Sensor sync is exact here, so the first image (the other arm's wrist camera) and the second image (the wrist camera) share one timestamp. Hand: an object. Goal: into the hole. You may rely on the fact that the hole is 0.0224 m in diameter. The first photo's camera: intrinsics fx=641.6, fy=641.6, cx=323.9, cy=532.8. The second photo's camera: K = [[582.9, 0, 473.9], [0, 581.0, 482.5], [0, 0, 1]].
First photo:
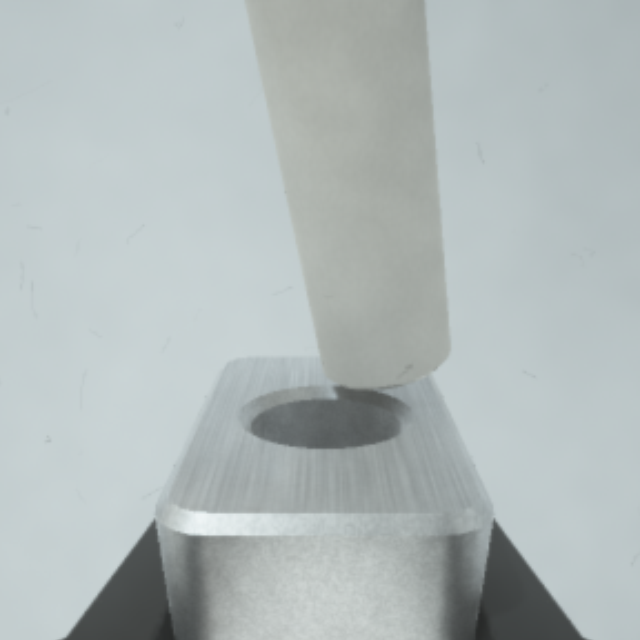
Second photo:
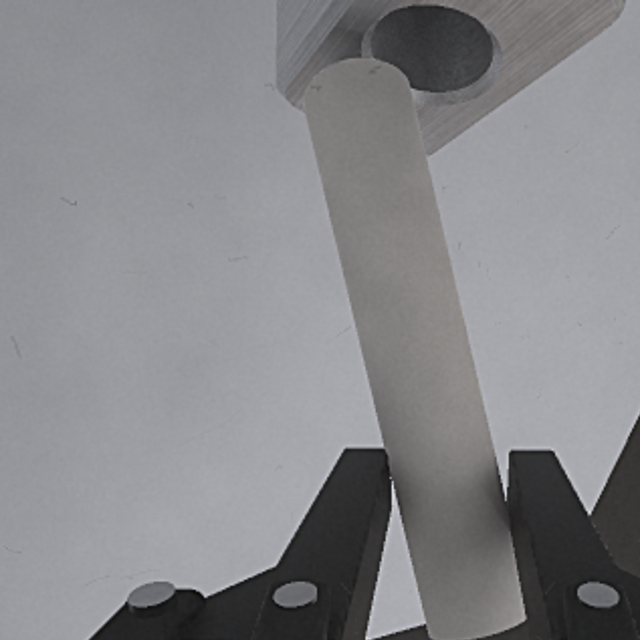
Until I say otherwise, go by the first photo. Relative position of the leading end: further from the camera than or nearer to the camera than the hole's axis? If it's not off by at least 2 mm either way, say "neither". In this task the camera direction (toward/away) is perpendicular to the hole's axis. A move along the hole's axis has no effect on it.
Further

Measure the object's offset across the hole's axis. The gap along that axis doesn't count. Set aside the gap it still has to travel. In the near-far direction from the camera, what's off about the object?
It's too far from the camera.
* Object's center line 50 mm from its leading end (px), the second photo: (417, 354)
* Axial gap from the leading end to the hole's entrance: 4.4 mm
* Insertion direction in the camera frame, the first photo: [0.00, 0.86, 0.52]
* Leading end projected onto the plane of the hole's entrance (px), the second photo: (356, 69)
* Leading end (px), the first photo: (386, 362)
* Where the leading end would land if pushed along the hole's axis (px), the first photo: (385, 389)
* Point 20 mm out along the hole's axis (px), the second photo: (431, 171)
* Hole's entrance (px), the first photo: (326, 413)
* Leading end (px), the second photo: (356, 93)
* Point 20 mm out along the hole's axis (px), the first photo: (326, 268)

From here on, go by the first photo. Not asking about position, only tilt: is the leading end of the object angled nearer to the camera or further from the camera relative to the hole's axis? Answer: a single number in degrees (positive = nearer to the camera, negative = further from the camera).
-8.6

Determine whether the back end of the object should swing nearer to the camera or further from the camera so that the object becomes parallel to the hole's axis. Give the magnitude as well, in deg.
Further, 8.6 deg
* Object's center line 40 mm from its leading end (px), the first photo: (341, 52)
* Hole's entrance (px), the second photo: (432, 61)

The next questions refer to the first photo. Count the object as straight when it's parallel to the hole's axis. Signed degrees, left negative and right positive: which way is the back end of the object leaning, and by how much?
-10.7°

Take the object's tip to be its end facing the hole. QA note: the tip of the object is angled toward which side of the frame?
Right
